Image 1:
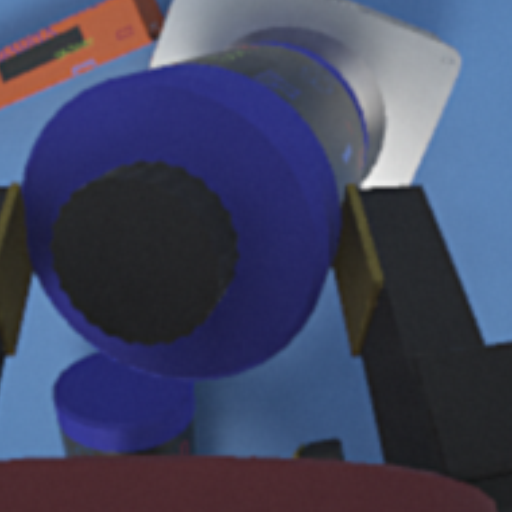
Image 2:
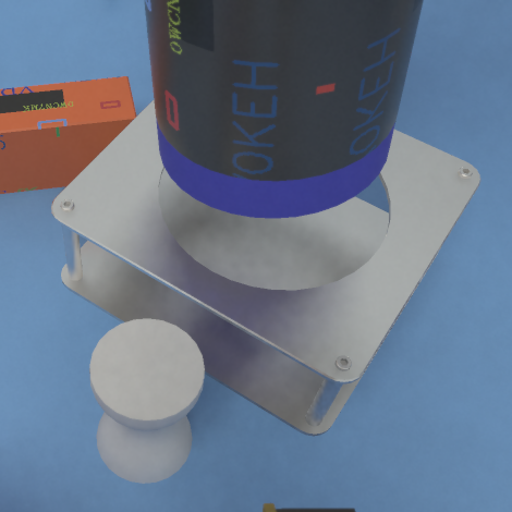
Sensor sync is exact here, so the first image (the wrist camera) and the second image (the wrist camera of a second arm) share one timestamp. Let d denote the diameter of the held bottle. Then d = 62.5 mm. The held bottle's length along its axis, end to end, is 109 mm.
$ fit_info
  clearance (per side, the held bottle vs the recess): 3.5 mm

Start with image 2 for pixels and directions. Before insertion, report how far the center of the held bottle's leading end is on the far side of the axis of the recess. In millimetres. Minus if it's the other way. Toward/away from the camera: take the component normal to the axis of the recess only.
0.4

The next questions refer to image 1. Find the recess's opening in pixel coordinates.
(287, 125)

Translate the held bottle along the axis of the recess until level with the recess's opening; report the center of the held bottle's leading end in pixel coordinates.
(275, 123)

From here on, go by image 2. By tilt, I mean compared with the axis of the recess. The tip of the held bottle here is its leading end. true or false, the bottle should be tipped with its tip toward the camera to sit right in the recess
false

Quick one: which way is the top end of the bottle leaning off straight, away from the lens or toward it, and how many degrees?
Away from the lens, 4°

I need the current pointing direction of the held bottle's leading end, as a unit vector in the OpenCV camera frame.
[0.11, 0.59, 0.80]

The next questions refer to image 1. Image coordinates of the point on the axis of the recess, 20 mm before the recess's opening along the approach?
(283, 140)

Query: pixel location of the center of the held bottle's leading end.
(270, 138)

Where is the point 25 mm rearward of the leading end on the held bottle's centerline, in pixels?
(251, 156)

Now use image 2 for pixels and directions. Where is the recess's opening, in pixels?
(273, 194)

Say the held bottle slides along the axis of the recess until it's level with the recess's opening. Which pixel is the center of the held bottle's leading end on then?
(260, 190)

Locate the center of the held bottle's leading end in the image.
(271, 142)

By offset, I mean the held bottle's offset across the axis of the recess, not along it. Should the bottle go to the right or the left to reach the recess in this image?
The right

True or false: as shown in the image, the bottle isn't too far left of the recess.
False

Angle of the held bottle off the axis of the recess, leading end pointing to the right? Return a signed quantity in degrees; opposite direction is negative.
8

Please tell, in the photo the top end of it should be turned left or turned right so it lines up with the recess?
right

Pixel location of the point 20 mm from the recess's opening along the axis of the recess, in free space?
(285, 145)
